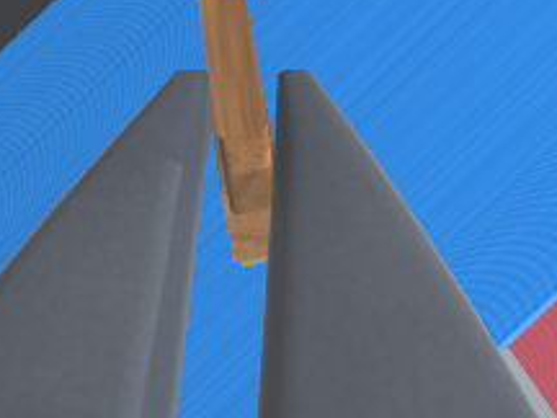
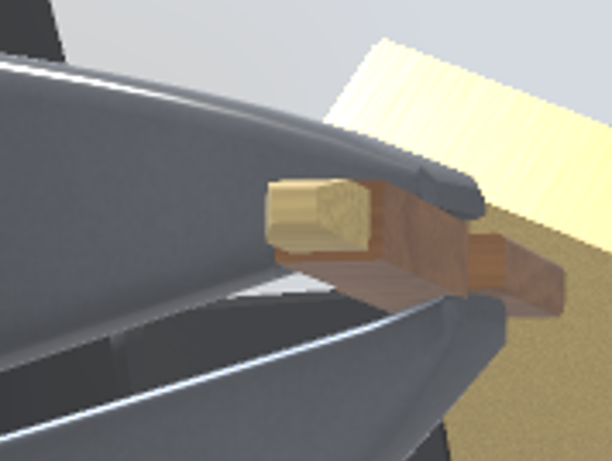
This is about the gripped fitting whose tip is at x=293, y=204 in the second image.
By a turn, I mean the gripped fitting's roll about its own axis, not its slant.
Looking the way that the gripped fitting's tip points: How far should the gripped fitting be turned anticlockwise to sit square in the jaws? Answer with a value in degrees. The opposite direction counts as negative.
-12
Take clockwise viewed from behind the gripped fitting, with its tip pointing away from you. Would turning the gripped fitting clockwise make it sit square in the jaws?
yes
